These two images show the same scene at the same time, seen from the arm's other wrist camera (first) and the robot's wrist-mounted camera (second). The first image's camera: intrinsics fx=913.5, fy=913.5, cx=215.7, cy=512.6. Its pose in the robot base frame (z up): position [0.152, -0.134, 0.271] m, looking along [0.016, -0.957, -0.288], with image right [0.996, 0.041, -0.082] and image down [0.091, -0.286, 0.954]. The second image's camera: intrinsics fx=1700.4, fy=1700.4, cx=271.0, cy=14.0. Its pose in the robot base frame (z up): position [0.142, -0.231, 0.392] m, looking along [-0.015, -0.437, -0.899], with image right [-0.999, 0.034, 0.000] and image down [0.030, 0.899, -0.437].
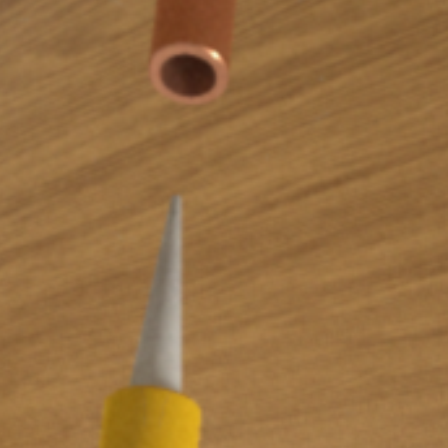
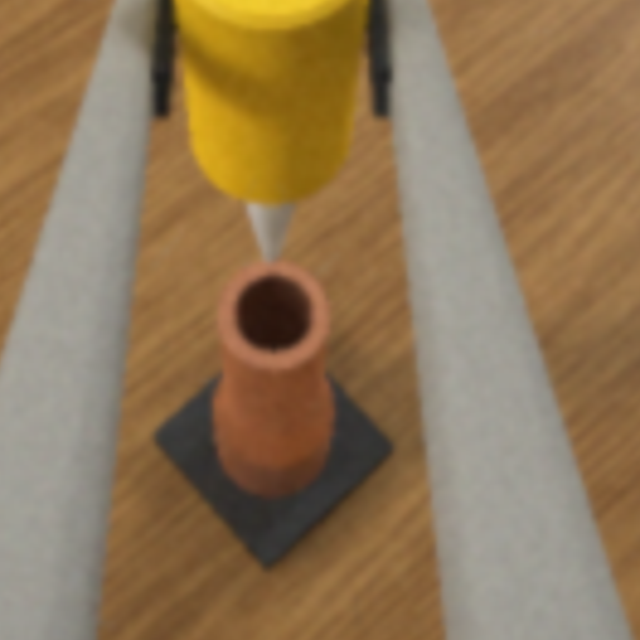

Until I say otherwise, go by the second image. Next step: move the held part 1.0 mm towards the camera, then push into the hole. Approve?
Not yet. That move goes the wrong way. Move the held part 1.0 mm away from the camera. Then slide it straight in.
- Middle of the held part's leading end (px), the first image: (176, 198)
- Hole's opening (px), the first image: (188, 76)
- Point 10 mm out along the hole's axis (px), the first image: (184, 111)
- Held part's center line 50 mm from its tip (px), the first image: (153, 403)
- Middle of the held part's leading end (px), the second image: (271, 256)
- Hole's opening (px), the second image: (273, 313)
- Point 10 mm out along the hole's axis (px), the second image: (273, 296)
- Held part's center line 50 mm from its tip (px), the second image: (271, 132)
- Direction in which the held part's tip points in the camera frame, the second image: [0.00, 0.44, 0.90]
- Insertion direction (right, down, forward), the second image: [0.00, 0.44, 0.90]
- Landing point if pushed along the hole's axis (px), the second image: (271, 318)
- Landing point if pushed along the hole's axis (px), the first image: (190, 73)
